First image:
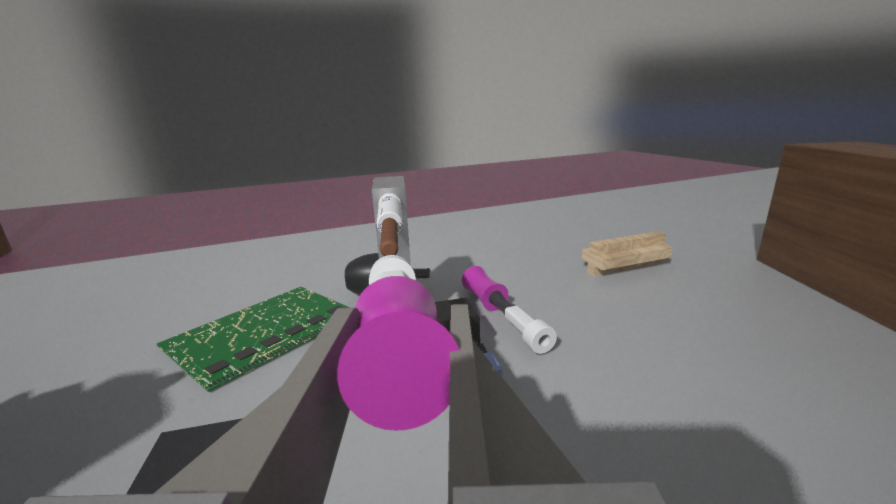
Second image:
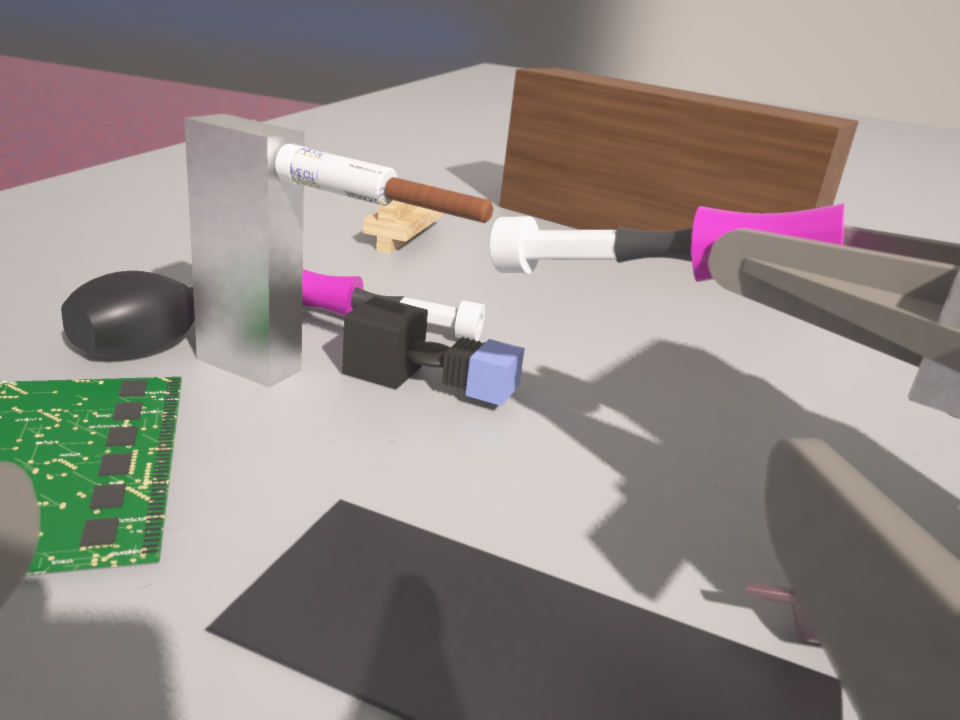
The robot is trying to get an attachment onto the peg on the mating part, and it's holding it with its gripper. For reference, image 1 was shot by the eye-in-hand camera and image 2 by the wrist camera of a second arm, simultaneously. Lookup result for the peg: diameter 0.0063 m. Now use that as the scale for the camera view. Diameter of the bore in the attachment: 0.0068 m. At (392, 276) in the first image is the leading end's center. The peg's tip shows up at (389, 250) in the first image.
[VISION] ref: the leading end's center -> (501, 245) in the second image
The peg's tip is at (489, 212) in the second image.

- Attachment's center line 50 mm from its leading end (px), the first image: (395, 313)
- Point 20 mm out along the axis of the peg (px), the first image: (388, 272)
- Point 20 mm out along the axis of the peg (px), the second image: (558, 229)
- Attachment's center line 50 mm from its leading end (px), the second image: (690, 244)
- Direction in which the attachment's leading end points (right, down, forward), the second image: [-0.90, -0.06, 0.43]
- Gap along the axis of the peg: 4.4 mm
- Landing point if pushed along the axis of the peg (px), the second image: (486, 241)
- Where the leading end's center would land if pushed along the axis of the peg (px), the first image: (392, 271)
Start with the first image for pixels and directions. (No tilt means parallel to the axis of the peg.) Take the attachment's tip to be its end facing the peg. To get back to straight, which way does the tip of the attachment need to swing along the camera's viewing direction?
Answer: Toward the camera
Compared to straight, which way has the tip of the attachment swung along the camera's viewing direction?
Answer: Away from the camera
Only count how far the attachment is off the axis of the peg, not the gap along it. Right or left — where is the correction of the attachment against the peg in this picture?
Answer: Left
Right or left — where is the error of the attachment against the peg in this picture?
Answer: Right
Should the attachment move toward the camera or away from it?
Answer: toward
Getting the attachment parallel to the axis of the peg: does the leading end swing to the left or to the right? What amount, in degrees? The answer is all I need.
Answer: Right, 1°
